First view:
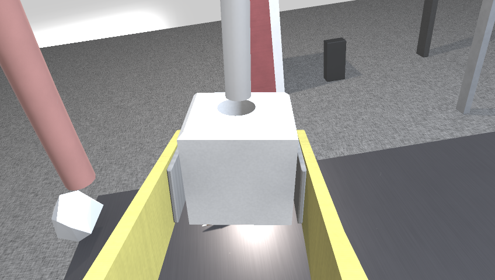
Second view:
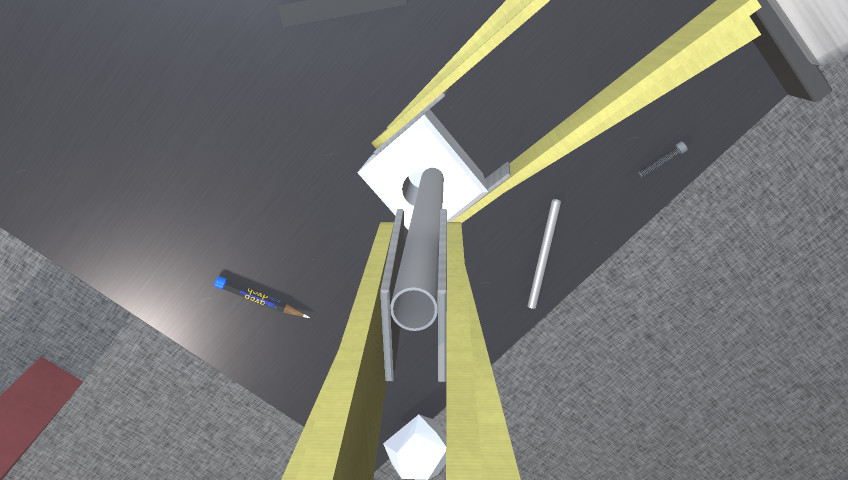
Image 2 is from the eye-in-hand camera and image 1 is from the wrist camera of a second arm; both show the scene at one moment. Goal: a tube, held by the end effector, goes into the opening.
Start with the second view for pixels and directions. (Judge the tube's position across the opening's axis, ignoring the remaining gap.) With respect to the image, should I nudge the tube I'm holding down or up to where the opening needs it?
down
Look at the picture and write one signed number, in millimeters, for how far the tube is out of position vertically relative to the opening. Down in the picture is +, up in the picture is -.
-5 mm
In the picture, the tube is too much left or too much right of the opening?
Too much right
